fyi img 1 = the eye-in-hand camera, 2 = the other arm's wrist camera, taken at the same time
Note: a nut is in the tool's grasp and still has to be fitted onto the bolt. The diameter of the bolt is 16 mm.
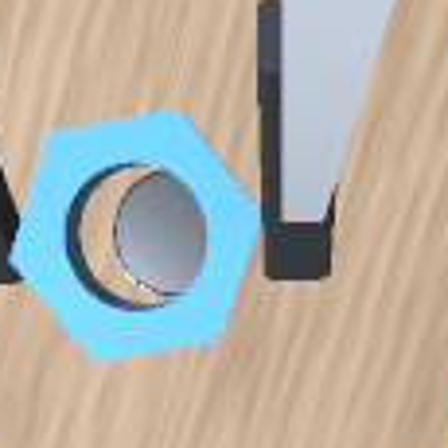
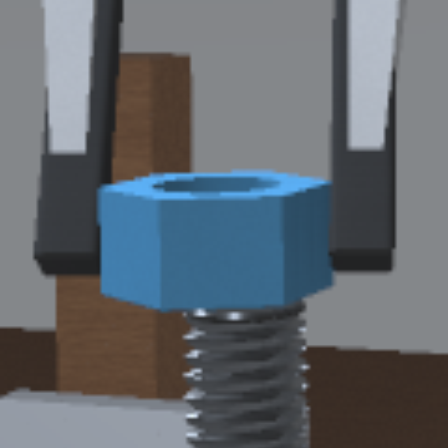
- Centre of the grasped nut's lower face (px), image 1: (146, 235)
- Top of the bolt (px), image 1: (174, 233)
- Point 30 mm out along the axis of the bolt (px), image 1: (154, 239)
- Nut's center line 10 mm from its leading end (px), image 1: (138, 237)
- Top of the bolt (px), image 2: (245, 302)
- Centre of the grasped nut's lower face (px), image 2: (218, 291)
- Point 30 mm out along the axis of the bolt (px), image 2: (241, 67)
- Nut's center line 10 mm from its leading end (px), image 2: (217, 212)
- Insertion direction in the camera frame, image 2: [0.01, 1.00, 0.06]
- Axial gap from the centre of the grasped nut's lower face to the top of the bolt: 1.6 mm
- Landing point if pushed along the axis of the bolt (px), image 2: (218, 303)
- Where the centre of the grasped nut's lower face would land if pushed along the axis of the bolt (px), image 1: (147, 235)
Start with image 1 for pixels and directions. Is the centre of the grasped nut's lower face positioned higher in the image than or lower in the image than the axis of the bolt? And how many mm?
Lower, 0.2 mm
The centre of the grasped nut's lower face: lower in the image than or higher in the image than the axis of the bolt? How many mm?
Lower, 0.2 mm
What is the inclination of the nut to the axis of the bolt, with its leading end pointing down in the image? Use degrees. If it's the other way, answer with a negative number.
0.0
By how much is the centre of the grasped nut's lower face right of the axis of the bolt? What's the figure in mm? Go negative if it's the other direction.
-3.4
